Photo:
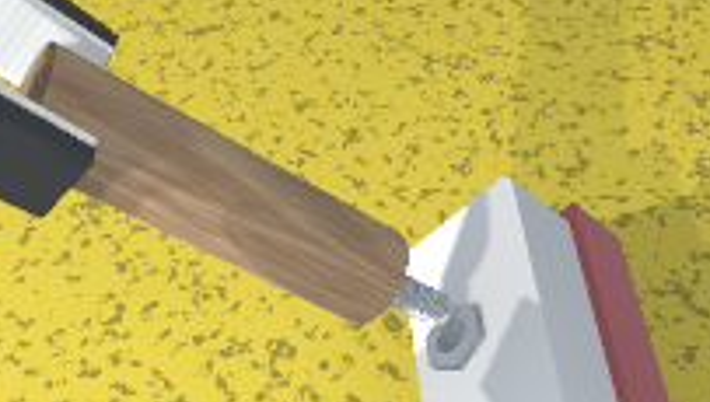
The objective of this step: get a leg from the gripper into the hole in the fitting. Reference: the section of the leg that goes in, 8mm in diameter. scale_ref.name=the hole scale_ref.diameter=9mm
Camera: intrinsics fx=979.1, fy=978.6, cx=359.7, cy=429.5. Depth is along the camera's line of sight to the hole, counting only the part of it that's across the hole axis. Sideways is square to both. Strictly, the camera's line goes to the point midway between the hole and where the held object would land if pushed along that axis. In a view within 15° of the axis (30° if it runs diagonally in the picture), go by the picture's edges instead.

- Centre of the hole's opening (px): [450, 335]
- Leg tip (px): [440, 311]
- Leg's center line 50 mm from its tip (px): [263, 219]
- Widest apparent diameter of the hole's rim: 40 px
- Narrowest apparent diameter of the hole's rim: 24 px
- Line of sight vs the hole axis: 52 degrees
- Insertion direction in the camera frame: [0.73, 0.35, 0.58]
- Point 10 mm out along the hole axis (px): [420, 316]
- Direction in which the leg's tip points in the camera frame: [0.76, 0.30, 0.57]
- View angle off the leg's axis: 54 degrees
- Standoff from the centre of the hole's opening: 2.8 mm
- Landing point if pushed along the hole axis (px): [448, 316]
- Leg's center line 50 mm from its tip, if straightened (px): [269, 206]
